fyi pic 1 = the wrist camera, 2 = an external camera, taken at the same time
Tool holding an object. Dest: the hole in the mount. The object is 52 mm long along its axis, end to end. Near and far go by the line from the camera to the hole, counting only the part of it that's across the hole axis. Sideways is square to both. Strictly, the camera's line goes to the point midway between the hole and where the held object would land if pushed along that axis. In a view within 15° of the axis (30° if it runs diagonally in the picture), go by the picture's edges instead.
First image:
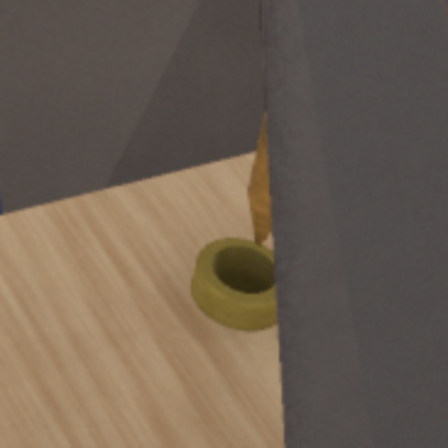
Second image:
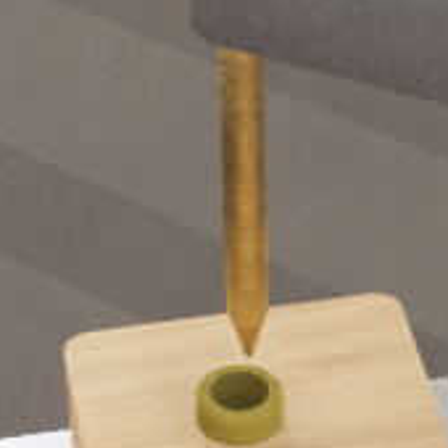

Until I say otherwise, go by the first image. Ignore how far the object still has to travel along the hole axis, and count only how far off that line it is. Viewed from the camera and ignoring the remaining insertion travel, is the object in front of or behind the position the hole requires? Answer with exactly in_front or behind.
in_front
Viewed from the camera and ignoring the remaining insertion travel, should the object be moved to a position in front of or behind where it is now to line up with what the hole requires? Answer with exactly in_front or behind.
behind
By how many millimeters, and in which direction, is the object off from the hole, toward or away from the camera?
1 mm toward the camera
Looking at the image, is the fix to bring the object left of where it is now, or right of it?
The fix is to bring it left.
